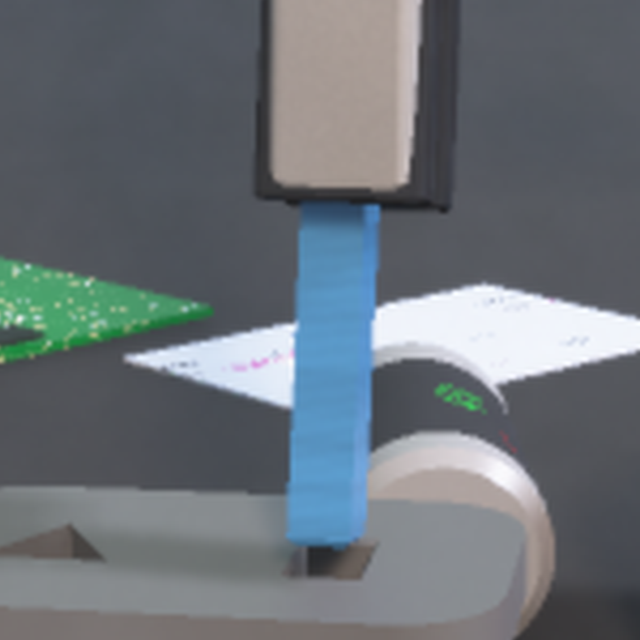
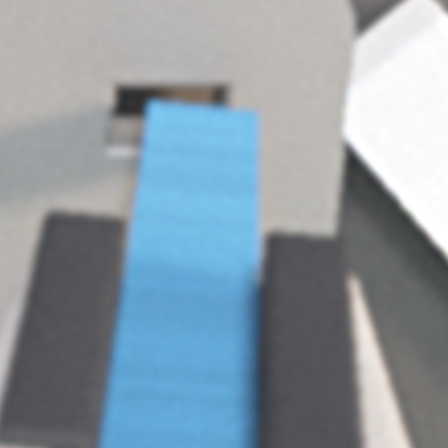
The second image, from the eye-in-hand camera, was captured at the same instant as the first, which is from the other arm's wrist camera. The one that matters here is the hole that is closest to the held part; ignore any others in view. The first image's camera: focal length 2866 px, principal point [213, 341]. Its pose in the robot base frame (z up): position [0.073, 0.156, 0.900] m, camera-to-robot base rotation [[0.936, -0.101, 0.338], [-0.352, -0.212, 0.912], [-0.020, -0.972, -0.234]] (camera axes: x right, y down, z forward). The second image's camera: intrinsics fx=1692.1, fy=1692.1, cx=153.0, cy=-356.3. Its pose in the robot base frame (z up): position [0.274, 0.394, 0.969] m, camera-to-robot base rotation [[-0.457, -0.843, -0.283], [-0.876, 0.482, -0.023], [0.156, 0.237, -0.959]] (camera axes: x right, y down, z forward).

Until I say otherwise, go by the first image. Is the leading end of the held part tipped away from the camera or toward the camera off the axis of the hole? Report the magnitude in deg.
Toward, 13°
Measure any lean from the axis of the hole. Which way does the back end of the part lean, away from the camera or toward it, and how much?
Away from the camera, 13 degrees.
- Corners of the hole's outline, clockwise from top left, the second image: [115, 89], [228, 88], [222, 149], [110, 150]
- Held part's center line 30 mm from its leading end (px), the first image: [339, 243]
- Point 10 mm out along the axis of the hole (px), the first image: [329, 463]
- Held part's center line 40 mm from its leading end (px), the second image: [184, 373]
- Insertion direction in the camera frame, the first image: [0.02, 0.97, 0.23]
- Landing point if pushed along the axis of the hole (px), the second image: [198, 118]
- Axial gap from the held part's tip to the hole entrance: 3 mm
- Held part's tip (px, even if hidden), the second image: [202, 131]
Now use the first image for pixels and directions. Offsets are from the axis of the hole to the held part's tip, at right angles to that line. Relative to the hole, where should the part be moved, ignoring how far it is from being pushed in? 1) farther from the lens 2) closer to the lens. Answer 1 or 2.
1
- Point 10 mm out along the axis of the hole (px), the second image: [185, 170]
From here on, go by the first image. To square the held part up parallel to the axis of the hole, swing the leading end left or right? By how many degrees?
Right, 3°
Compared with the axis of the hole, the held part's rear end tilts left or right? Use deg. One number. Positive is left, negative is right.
-3
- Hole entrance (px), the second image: [169, 119]
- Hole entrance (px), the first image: [330, 558]
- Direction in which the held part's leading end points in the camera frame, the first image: [-0.04, 1.00, 0.02]
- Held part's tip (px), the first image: [326, 542]
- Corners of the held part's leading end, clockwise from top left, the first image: [293, 544], [309, 536], [357, 539], [344, 547]
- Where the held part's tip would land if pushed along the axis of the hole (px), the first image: [326, 567]
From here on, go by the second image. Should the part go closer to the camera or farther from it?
Closer
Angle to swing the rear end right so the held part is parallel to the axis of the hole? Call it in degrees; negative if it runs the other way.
+12
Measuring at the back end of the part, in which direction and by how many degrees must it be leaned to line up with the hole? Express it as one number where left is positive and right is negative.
-12°
